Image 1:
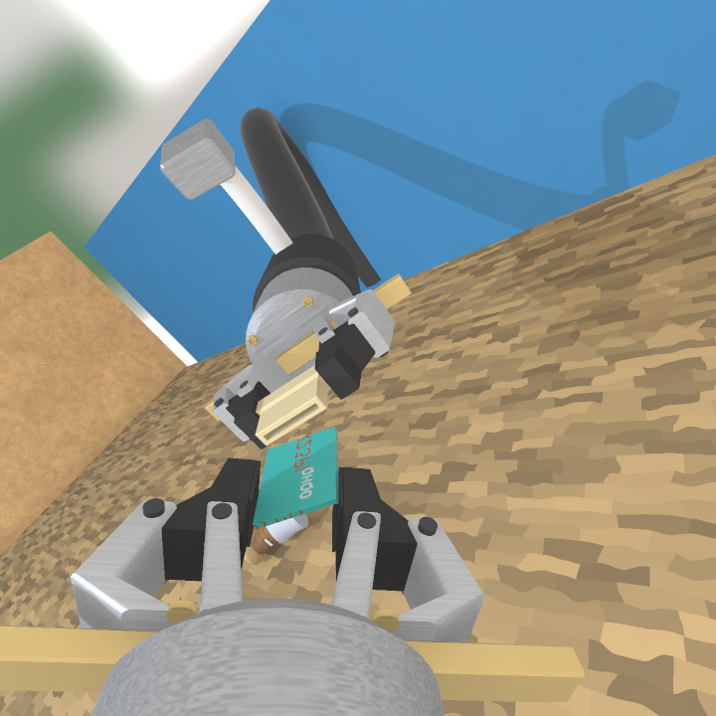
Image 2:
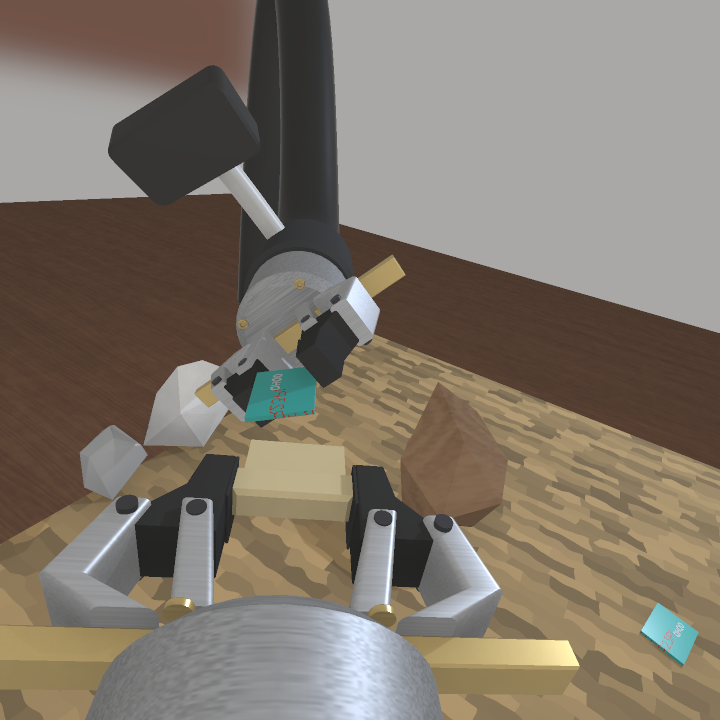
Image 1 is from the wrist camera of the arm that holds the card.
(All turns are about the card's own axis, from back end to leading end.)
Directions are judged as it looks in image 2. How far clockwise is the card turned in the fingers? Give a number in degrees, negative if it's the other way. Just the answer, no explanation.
29
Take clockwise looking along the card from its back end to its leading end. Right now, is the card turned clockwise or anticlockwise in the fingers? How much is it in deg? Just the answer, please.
29° anticlockwise
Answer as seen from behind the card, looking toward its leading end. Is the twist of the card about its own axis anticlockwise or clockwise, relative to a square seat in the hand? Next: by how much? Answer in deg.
29° anticlockwise
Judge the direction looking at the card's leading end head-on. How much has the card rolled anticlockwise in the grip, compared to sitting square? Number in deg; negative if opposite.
-29
